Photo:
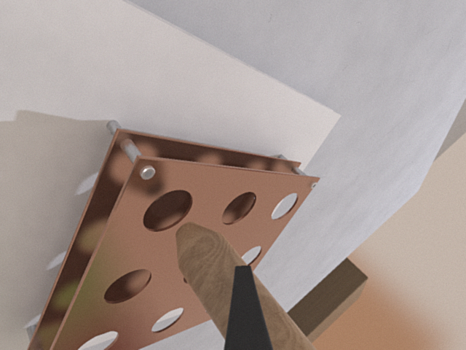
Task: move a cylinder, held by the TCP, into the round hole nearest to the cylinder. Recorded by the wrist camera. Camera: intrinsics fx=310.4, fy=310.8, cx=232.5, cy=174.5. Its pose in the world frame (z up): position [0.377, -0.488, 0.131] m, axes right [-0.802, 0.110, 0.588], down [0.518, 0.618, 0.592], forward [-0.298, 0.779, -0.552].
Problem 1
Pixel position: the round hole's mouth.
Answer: (169, 211)

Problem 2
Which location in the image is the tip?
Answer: (185, 230)

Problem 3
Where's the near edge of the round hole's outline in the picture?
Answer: (158, 197)

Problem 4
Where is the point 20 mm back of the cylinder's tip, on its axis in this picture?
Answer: (213, 267)

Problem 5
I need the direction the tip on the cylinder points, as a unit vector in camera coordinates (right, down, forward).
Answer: [-0.59, -0.59, 0.55]

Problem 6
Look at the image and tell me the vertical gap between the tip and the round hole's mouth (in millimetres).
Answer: 13

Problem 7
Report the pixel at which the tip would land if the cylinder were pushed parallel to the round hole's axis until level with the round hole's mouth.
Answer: (170, 208)

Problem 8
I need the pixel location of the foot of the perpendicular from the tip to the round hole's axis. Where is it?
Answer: (184, 233)

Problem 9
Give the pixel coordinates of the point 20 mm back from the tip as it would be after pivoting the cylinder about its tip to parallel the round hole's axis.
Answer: (213, 267)

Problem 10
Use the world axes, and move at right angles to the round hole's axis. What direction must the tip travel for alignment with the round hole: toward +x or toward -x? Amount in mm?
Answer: 1 mm +x

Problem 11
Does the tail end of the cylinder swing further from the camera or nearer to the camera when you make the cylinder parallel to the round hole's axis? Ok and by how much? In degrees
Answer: 0 degrees

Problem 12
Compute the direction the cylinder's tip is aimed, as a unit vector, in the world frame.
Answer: [0.00, 0.00, -1.00]

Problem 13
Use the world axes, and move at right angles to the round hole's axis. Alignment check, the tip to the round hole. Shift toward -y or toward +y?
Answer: +y

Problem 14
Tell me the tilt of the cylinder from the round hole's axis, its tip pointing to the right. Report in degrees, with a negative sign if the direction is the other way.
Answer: 0

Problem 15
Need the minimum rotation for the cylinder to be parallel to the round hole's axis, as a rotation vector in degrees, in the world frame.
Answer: [0, 0, 0]
